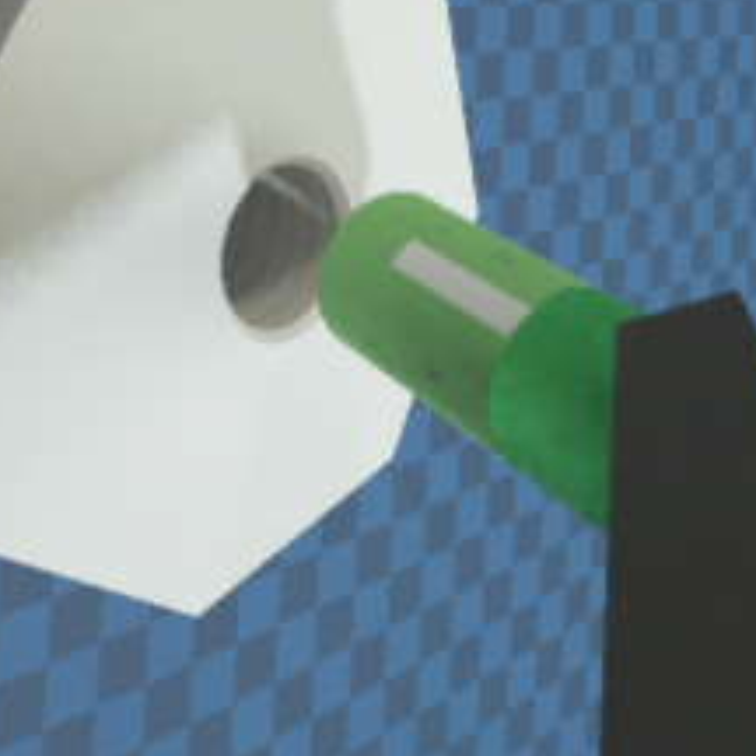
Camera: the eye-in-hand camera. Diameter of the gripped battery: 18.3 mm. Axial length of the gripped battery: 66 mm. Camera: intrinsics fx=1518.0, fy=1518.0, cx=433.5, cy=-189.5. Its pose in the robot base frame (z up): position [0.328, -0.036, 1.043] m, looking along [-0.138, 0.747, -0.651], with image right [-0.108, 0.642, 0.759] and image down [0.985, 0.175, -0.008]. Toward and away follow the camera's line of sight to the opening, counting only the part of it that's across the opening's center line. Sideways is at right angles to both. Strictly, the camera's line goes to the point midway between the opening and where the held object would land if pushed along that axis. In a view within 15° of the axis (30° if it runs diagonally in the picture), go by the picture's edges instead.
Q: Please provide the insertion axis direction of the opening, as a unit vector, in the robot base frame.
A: [0.00, 0.00, -1.00]
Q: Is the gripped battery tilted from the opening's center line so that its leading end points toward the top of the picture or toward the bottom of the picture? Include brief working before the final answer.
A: Leading end at (384, 268)
30 mm back along its center line: (561, 379)
If it were straight, that would be at (607, 325)
The difference has a component of 63.2 px toward the bottom of the picture
At about 10.73 px/mm, that's 63.2 / 10.73 = 5.9 mm
Its rear end leans asin(5.9 / 30) = 11° that way, so its leading end points toward the top of the picture
Answer: Up
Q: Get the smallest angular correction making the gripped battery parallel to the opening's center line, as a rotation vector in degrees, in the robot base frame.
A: [-11, -9, 0]
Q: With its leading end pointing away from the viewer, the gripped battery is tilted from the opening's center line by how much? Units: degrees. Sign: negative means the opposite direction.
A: 9
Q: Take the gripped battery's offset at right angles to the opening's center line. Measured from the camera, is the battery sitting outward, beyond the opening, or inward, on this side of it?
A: Outward
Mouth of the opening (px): (289, 248)
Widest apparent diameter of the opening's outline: 171 px
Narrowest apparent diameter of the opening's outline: 113 px
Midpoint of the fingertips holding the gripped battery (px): (721, 435)
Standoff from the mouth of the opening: 10.6 mm
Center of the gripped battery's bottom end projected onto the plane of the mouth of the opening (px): (317, 251)
